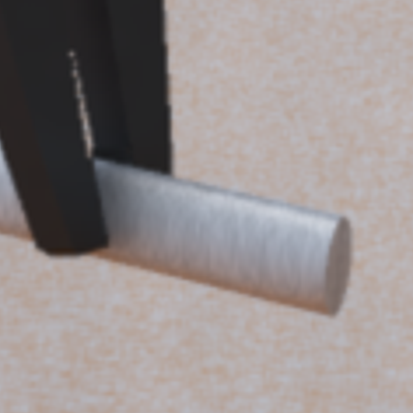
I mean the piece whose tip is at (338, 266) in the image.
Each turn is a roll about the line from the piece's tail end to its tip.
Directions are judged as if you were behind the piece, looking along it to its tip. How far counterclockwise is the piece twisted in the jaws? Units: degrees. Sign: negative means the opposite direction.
+11

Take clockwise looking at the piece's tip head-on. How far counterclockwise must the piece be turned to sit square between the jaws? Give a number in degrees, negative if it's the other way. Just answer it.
+11

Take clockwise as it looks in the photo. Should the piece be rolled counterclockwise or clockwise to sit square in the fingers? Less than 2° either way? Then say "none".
counterclockwise
